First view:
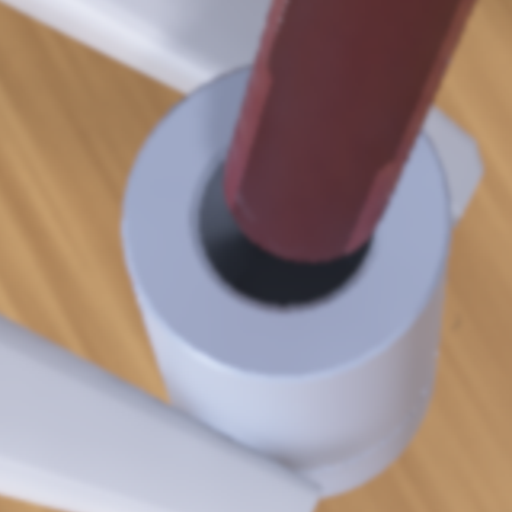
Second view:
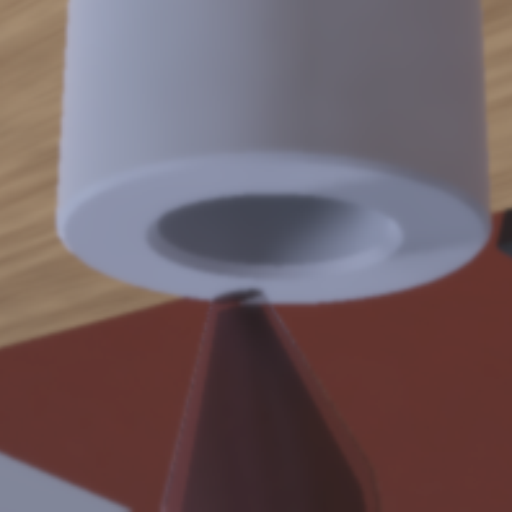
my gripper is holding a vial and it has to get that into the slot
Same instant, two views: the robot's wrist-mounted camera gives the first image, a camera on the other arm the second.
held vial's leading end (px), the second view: [237, 296]
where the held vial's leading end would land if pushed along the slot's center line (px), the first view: [288, 246]

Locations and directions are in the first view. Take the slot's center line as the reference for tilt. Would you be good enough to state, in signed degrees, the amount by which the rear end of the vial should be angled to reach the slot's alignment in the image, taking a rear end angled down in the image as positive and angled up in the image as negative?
+7°

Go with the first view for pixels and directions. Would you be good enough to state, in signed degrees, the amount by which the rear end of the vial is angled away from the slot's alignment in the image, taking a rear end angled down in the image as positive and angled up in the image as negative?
-7°
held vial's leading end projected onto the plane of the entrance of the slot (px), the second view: [238, 245]
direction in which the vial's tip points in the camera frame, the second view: [-0.17, -0.89, 0.42]
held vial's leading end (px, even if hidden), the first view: [287, 236]

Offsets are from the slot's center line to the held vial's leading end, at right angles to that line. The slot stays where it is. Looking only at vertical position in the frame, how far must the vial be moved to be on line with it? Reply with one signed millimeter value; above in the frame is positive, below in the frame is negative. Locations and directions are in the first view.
+2.4 mm

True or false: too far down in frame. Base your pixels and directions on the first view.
True

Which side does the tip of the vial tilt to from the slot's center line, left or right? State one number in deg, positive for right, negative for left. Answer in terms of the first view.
-9

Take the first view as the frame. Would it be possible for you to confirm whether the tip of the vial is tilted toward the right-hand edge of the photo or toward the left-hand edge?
It is tilted toward the left-hand edge.
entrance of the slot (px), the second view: [274, 238]
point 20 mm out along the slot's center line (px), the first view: [279, 138]
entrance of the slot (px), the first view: [287, 215]

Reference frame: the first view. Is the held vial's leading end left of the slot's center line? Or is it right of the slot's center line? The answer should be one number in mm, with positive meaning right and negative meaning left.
0.2

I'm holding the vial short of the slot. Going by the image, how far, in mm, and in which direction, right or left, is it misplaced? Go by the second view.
2.1 mm, left

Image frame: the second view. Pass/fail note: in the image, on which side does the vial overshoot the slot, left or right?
Left

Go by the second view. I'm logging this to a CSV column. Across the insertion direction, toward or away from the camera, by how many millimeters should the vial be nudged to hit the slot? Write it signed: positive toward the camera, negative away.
1.2
